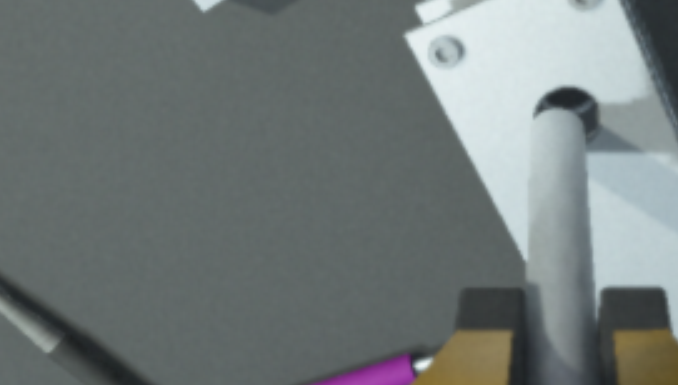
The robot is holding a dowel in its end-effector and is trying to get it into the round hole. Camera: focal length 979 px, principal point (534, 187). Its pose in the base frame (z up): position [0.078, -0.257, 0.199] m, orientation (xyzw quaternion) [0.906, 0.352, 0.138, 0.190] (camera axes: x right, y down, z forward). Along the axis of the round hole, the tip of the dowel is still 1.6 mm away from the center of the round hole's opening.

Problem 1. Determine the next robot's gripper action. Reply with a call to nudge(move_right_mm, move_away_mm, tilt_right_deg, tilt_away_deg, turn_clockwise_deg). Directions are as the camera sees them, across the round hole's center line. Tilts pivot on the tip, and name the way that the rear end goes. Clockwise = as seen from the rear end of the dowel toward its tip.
nudge(2.3, -2.2, -1, -7, 0)
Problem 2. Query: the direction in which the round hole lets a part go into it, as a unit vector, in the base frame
[0.05, 0.14, -0.99]
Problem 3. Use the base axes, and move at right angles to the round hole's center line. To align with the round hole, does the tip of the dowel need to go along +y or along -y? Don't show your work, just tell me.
+y
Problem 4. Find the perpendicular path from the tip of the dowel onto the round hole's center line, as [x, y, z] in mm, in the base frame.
[0.0, 3.1, 0.4]
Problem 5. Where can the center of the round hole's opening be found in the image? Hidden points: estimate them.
(568, 117)
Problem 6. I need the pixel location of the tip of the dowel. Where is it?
(556, 132)
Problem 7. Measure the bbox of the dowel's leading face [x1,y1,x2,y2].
[529, 108, 584, 155]
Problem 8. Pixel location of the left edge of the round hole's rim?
(537, 118)
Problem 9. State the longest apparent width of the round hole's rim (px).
63 px
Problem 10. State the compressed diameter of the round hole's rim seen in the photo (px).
57 px
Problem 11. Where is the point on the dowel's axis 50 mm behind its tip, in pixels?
(561, 320)
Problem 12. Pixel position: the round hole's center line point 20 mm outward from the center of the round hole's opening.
(570, 168)
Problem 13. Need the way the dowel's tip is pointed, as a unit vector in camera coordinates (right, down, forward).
[0.00, -0.60, 0.80]
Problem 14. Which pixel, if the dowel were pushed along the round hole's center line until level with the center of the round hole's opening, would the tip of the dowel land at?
(556, 128)
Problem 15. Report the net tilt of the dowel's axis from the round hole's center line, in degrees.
7 degrees
